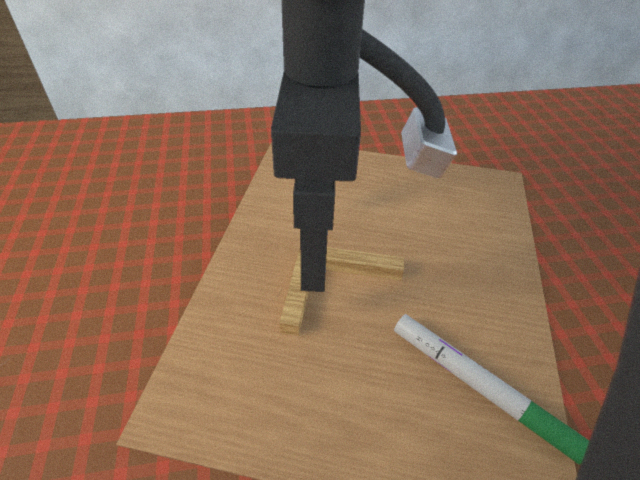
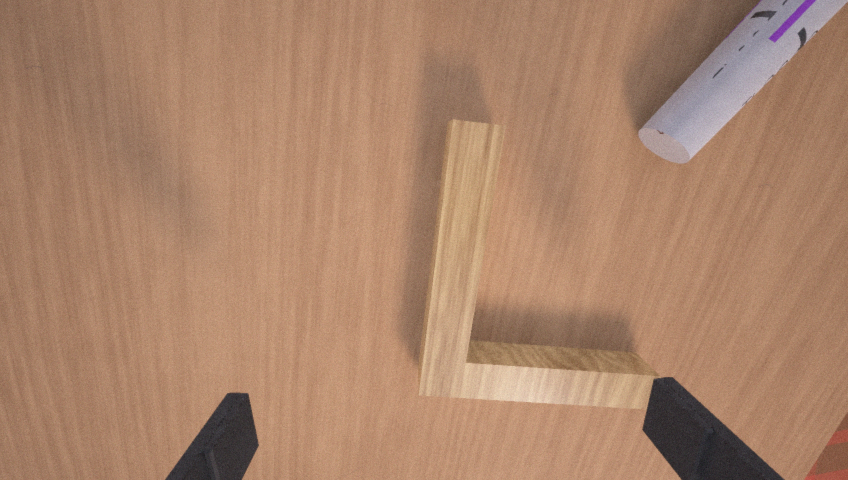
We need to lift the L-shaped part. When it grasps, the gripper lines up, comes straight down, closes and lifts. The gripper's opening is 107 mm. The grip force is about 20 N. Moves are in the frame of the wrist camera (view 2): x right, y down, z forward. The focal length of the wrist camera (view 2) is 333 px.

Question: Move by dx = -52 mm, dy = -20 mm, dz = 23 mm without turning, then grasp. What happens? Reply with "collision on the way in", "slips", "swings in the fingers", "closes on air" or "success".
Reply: collision on the way in

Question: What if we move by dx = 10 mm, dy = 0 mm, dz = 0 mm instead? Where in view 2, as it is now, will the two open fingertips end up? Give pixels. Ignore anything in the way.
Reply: [291, 418] and [681, 403]

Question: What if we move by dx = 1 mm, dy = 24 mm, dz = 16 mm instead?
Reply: [282, 467] and [616, 452]
